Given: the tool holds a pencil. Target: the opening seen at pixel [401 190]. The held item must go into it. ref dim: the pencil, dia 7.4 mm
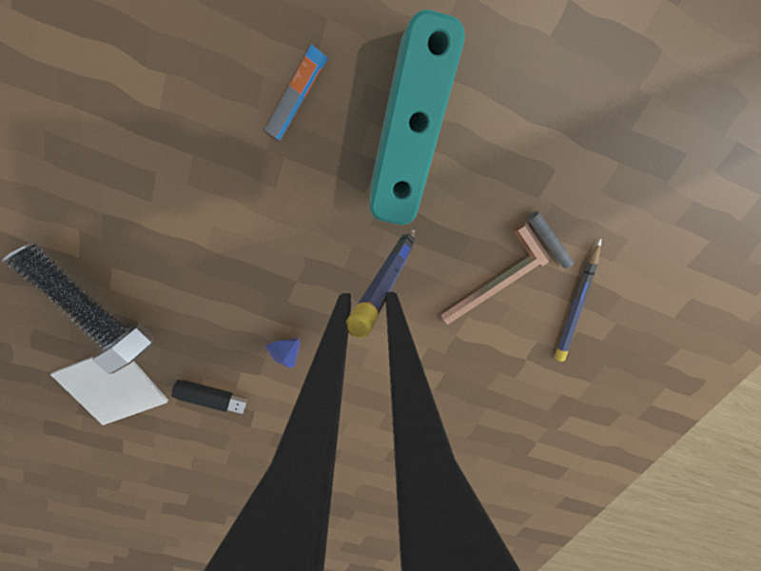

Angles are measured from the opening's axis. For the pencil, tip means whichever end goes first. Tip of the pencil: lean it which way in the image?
Left
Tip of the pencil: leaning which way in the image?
Right
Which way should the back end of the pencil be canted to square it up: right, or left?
It should be canted right.
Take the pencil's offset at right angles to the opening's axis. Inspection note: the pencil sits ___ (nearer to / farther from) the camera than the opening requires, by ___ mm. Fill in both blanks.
Farther from, 20.2 mm
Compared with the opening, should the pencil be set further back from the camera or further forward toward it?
Further forward
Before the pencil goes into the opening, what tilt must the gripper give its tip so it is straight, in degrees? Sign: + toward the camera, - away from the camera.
+6°
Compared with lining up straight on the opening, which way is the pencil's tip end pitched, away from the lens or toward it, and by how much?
Away from the lens, 6°
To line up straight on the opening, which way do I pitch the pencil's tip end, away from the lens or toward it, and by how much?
Toward the lens, 6°
